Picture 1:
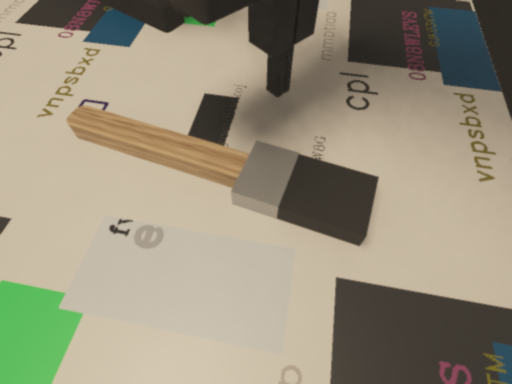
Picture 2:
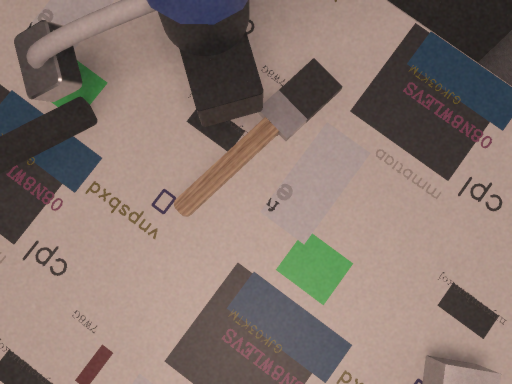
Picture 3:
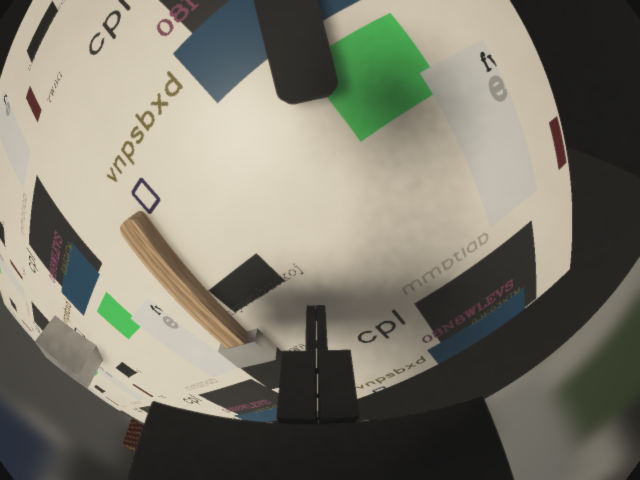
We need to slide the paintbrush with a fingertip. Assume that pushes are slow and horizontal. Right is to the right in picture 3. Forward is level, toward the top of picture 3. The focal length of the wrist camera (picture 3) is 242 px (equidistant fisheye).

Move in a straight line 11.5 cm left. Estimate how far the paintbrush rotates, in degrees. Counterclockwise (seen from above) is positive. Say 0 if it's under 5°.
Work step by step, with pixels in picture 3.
The push goes from (315, 311) to (159, 302).
In picture 3, it goes mostly left.
The center of mass is at (231, 335).
The push's line passes above the center of mass.
Pushing left, above the center of mass, turns it counterclockwise.
Answer: 26

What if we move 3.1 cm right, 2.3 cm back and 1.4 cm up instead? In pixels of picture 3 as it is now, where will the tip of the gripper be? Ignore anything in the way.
(363, 348)

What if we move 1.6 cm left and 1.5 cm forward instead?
(288, 293)
